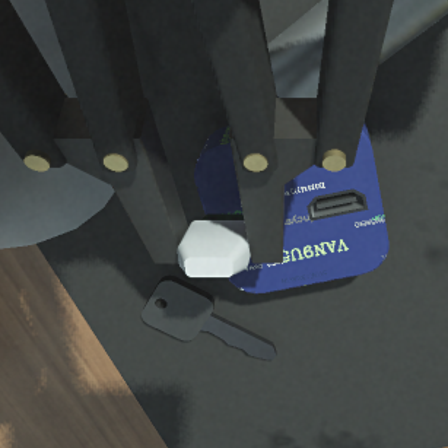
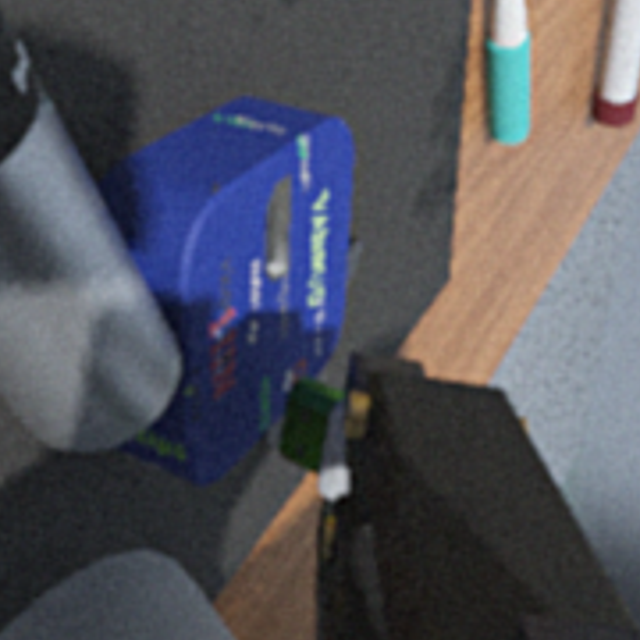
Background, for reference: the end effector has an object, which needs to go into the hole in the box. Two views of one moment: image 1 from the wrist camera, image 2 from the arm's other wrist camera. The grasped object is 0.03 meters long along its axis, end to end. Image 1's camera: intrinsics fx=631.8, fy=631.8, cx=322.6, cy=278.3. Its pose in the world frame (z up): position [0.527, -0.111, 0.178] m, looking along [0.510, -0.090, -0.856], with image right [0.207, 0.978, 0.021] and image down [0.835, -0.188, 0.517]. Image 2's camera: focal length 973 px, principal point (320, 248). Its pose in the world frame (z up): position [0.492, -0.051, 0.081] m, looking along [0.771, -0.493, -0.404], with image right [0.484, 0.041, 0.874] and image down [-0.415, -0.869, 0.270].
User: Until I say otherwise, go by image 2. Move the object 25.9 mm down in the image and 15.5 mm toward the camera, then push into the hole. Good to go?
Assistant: No. That move goes the wrong way. Tilt the object's rear end 3 degrees up in the image and 4 degrees away from the camera, pivoting on its tip. Roll it 12 degrees counterclockwise, as seen from its rear end. Shift the object 25.9 mm up in the image and 15.5 mm toward the camera. Then slide it straight in.
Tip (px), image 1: (226, 221)
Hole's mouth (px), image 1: (336, 204)
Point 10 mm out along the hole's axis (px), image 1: (338, 219)
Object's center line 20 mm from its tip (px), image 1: (215, 249)
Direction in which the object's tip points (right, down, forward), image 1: [0.00, -0.43, 0.90]
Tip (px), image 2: (289, 418)
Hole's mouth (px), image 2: (278, 232)
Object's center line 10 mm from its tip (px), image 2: (342, 444)
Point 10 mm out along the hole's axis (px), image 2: (338, 250)
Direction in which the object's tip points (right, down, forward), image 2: [-0.82, -0.31, 0.48]
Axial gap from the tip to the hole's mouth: 5.1 mm
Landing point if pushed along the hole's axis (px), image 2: (261, 407)
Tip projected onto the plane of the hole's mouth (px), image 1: (228, 213)
